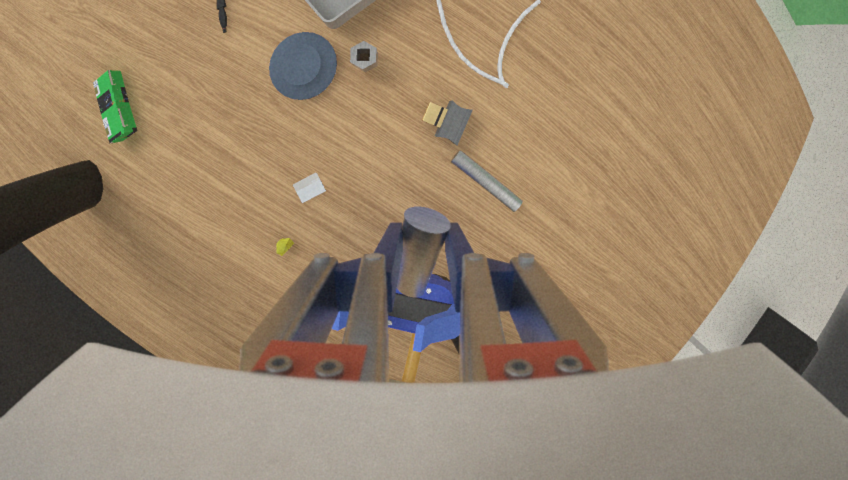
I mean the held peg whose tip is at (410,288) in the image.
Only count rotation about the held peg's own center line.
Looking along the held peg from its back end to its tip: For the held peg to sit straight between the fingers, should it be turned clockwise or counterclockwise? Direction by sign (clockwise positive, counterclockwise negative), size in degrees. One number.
-18
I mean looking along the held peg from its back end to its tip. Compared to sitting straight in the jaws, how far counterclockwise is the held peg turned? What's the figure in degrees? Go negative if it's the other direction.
-18
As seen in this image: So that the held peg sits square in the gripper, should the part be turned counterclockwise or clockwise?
counterclockwise
